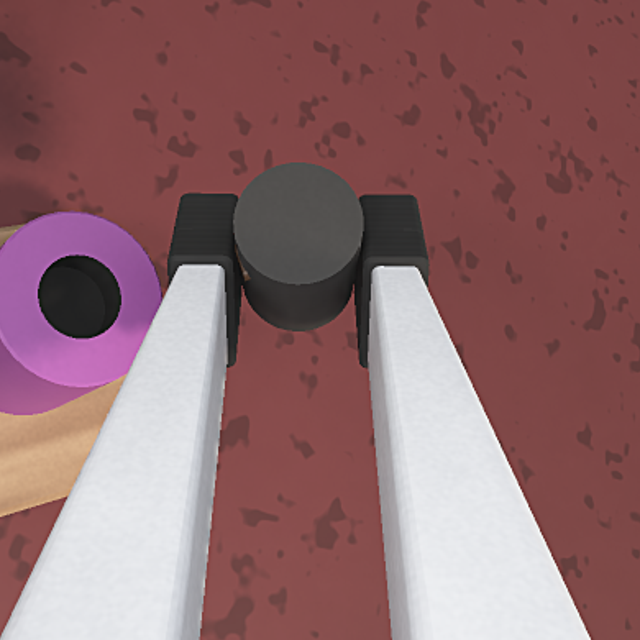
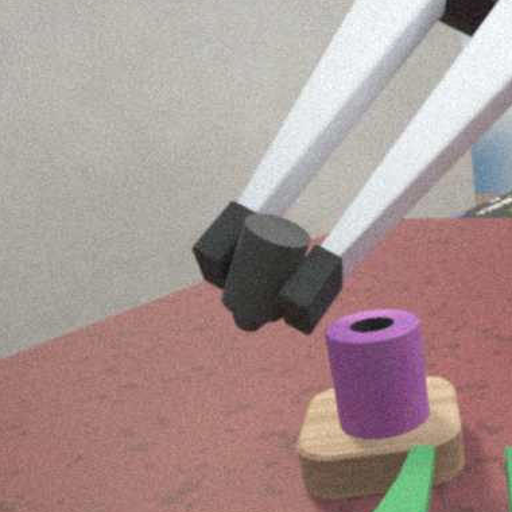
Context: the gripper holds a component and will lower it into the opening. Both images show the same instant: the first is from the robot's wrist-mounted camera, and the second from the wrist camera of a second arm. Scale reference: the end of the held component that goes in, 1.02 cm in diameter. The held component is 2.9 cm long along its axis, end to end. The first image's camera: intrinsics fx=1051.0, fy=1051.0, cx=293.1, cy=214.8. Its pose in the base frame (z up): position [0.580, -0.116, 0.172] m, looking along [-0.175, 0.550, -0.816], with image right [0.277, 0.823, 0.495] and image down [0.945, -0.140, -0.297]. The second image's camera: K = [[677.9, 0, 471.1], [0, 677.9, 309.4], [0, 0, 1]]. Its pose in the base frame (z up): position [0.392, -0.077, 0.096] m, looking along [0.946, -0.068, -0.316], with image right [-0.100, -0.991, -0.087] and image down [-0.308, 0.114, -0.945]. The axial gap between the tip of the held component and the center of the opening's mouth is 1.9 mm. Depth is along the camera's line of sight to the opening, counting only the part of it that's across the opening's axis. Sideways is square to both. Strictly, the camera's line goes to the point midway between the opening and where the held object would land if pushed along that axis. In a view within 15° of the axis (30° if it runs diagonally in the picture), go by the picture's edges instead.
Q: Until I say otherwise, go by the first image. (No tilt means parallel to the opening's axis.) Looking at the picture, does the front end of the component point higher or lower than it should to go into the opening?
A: lower
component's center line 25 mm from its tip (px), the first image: [298, 232]
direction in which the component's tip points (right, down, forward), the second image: [-0.40, 0.82, 0.41]
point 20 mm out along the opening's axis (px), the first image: [136, 256]
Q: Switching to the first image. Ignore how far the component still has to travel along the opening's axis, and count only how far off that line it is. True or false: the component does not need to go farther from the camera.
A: True
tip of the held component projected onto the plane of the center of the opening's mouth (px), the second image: [248, 331]
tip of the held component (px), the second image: [247, 325]
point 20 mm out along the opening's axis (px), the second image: [361, 248]
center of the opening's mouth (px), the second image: [371, 324]
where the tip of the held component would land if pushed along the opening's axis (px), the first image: [291, 292]
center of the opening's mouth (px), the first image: [80, 296]
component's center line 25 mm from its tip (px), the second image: [274, 242]
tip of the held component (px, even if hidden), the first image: [298, 290]
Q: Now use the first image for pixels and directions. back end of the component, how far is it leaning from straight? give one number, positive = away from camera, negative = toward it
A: -24.7°
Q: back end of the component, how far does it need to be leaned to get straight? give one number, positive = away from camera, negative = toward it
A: +24.7°
